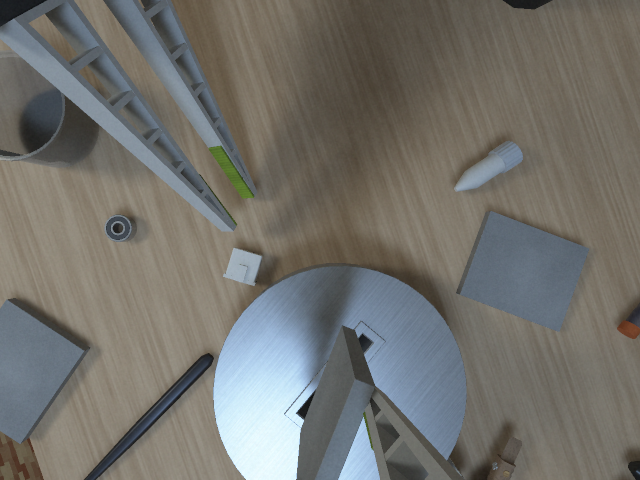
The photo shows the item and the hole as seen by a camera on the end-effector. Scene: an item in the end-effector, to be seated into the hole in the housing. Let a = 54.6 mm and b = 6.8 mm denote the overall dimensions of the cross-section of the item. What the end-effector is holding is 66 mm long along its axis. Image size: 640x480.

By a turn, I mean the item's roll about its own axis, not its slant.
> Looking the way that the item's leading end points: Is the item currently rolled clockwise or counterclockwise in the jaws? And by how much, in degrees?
counterclockwise, 19 degrees
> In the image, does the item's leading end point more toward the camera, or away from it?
away
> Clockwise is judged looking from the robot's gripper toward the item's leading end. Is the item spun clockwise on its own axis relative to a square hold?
no
